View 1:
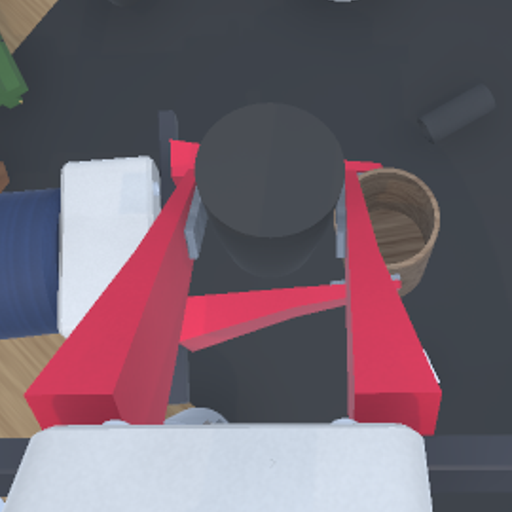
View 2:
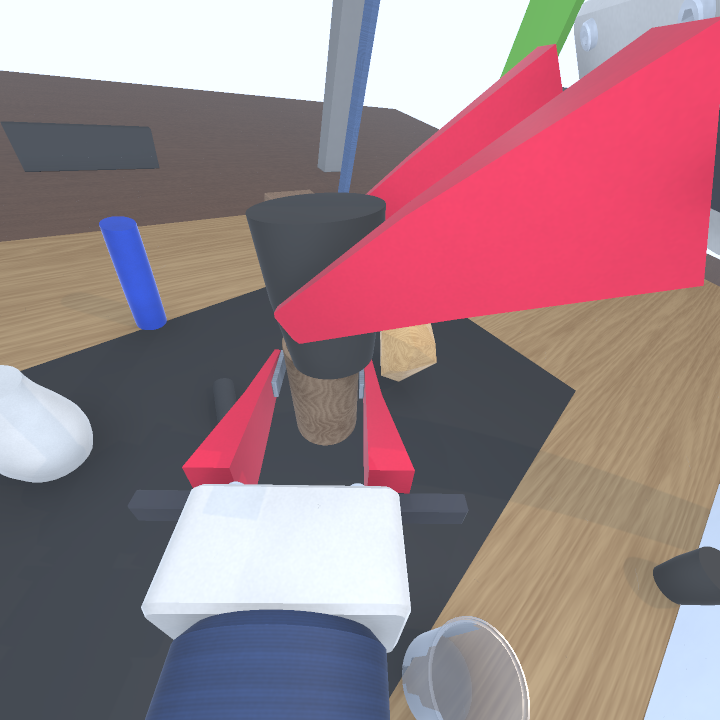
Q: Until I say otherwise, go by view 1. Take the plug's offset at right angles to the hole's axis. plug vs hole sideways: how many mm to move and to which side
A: 34.7 mm, right
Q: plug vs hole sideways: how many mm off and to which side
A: 34.7 mm, left
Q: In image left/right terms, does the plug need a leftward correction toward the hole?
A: No
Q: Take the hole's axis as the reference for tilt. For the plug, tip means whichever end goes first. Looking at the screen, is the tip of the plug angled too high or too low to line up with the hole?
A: Too low
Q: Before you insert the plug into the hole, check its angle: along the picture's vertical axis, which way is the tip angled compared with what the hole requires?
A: Down
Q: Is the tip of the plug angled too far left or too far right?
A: Too far left
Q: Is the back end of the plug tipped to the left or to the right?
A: right
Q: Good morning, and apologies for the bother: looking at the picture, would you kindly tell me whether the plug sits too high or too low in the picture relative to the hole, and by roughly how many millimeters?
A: Too low, by 12.7 mm
